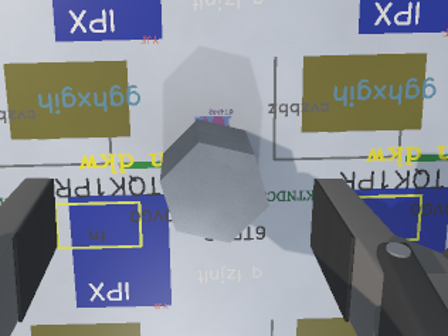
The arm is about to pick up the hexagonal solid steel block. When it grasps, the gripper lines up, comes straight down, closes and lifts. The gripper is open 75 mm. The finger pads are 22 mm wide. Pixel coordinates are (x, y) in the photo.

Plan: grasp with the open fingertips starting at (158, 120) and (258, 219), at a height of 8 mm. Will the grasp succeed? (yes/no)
yes
